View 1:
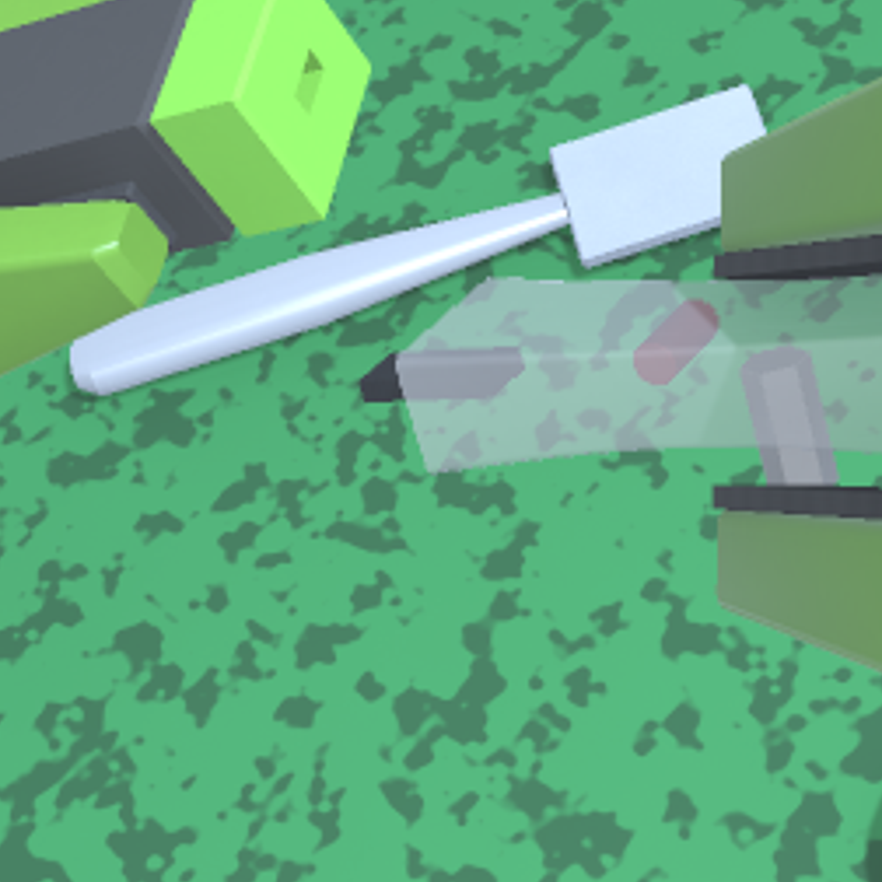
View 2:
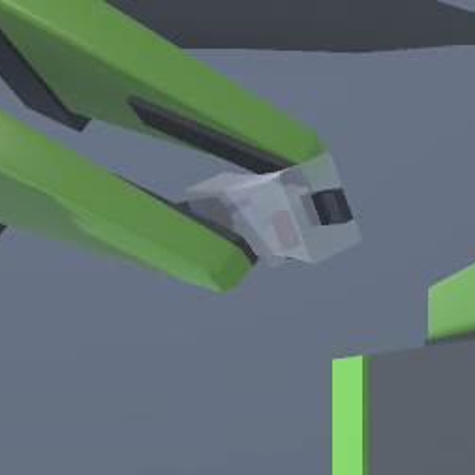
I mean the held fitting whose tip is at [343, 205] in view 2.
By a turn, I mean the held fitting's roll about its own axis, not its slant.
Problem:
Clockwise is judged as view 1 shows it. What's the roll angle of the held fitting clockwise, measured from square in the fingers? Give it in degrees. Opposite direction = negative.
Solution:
-27

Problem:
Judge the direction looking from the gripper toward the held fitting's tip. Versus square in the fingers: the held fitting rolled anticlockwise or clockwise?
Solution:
anticlockwise

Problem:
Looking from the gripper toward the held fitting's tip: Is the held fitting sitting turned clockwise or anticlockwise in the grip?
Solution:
anticlockwise
